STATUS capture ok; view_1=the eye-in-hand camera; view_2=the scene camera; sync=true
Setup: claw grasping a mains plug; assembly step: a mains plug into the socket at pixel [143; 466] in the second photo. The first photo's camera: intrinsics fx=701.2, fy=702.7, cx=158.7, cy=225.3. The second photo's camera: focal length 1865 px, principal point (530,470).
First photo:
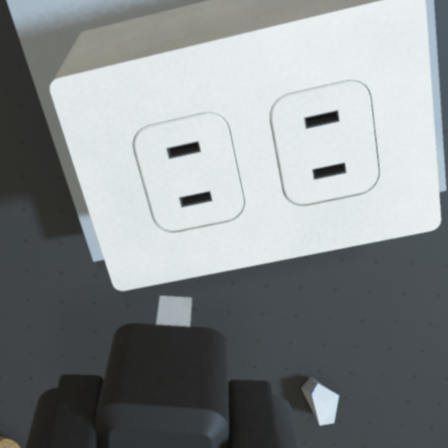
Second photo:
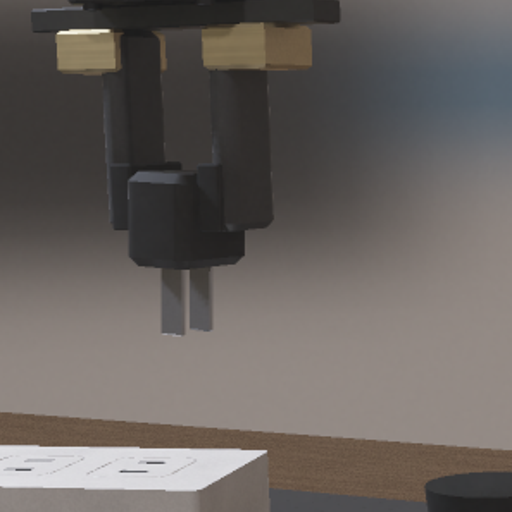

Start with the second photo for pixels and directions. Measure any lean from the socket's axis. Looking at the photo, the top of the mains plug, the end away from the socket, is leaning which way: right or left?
right
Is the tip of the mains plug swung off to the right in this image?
No.
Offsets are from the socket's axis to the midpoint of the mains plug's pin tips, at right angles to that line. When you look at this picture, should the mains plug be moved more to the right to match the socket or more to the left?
left
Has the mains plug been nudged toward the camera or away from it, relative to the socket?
Away from it
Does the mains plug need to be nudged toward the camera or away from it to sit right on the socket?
Toward it
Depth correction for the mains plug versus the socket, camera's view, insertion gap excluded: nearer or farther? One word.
nearer
